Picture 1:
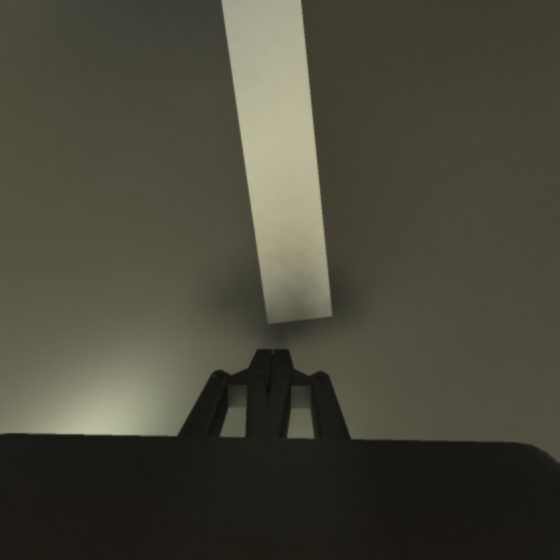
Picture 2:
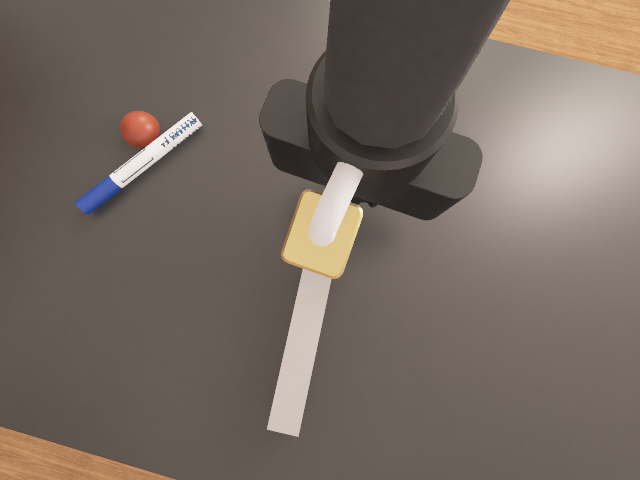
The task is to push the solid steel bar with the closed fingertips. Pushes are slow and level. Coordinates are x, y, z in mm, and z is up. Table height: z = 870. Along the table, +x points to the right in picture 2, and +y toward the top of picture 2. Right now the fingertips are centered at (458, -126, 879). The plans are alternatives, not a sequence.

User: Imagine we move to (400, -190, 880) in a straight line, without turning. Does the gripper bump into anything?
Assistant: Yes.

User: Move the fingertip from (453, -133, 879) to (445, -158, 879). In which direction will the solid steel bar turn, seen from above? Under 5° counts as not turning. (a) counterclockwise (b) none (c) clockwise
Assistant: b

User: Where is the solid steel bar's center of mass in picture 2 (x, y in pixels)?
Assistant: (307, 318)

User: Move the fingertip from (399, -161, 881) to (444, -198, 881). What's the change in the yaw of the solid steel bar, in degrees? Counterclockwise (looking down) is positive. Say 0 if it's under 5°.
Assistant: -24

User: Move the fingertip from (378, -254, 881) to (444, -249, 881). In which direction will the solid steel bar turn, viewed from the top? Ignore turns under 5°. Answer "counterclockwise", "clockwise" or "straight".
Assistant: counterclockwise

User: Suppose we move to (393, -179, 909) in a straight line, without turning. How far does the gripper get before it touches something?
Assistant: About 28 mm

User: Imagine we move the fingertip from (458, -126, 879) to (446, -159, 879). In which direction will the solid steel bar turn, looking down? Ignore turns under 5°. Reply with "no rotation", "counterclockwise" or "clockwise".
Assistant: no rotation

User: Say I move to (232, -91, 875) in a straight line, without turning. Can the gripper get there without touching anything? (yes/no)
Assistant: no

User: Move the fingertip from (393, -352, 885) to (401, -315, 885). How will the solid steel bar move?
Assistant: It slides along with almost no turn.

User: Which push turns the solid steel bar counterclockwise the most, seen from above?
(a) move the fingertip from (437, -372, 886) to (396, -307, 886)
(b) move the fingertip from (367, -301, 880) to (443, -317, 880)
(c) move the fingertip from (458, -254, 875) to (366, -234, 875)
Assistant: (b)
